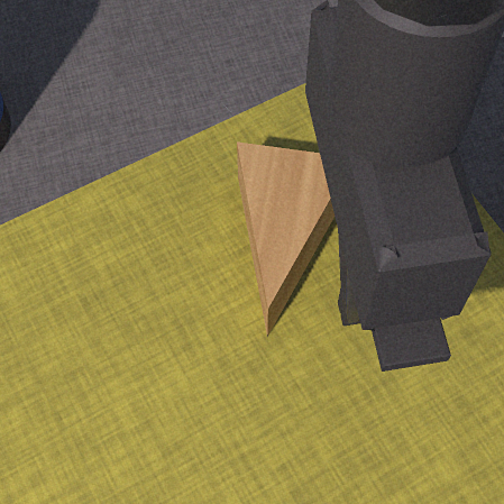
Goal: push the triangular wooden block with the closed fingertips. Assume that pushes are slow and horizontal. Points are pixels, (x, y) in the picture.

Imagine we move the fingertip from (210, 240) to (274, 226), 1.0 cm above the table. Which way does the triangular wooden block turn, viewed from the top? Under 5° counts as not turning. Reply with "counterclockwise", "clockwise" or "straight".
straight
